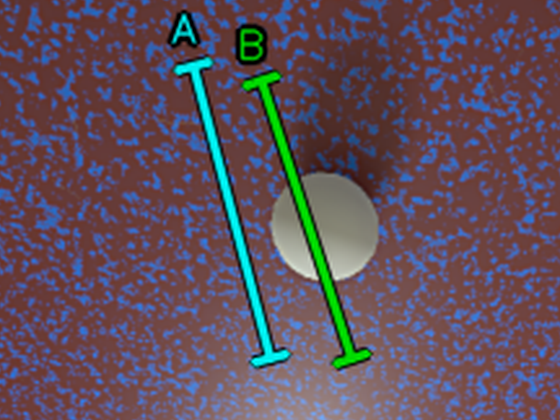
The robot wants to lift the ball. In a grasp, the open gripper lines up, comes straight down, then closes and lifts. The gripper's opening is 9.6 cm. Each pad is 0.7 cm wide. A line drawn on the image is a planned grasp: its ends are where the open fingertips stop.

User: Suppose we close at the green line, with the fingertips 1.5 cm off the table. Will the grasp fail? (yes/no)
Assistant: no
